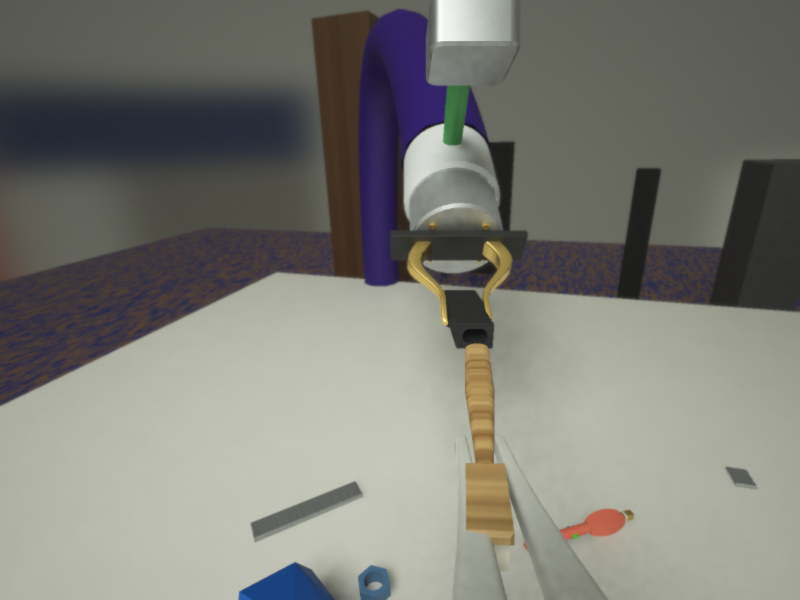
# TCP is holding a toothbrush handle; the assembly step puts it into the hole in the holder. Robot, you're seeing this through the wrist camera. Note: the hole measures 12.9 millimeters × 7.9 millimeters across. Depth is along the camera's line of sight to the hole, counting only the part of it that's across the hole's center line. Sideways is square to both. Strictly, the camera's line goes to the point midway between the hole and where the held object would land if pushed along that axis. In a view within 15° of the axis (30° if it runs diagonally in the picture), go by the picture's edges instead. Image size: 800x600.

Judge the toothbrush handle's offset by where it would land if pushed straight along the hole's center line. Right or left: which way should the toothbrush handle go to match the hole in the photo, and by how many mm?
Right, 1.6 mm

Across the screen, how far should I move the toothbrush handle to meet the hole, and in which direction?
1.6 mm to the right

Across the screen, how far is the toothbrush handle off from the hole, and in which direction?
1.6 mm to the left

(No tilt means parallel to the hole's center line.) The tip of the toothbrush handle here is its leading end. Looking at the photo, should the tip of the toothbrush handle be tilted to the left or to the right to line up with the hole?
To the left.

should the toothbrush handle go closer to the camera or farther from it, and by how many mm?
closer to the camera, 1.3 mm

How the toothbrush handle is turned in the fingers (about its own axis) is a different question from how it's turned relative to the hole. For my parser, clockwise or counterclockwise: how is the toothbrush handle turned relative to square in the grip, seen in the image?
counterclockwise

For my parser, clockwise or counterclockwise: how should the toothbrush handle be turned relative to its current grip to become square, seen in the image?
clockwise

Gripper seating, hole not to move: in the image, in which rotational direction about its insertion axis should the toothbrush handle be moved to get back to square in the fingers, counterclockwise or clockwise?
Clockwise

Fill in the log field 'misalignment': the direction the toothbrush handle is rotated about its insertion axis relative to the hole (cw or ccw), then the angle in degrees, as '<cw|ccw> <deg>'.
ccw 5

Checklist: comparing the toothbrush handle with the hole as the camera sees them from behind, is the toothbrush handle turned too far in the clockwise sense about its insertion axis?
No
